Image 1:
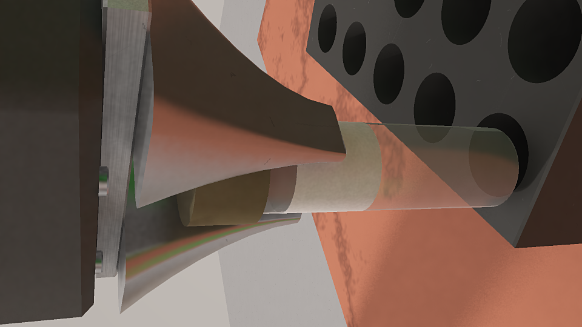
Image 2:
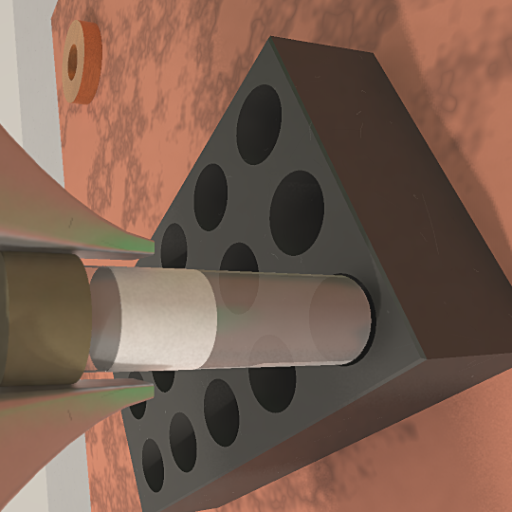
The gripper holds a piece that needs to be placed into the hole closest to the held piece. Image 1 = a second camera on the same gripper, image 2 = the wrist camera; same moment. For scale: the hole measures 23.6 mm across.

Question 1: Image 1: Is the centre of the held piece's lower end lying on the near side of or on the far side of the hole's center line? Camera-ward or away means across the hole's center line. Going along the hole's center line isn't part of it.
Near side
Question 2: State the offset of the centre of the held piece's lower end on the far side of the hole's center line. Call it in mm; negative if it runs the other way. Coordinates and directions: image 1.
-2
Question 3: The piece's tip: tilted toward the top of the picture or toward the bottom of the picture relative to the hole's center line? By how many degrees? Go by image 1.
Down, 1 degree
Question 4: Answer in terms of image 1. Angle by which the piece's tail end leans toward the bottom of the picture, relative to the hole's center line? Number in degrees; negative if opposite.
-1
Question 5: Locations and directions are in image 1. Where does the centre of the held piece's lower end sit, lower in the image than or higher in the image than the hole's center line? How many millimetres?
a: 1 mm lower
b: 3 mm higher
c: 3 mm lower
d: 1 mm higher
c
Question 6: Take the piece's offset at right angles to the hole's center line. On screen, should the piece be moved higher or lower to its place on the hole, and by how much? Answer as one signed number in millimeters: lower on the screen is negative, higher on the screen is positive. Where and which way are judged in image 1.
+3 mm
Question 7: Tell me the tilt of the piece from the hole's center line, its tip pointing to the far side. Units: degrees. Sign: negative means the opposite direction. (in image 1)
2
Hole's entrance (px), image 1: (496, 154)
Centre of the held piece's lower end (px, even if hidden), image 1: (490, 167)
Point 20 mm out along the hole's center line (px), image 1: (435, 154)
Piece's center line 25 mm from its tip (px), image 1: (414, 166)
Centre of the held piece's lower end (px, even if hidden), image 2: (339, 319)
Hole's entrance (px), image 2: (340, 319)
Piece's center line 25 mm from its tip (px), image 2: (253, 319)
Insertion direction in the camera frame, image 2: [0.93, -0.03, 0.35]
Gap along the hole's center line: 4 mm
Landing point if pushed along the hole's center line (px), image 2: (352, 319)
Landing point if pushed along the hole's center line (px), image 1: (502, 167)
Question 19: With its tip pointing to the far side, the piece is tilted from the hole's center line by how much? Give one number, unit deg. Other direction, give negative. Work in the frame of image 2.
1
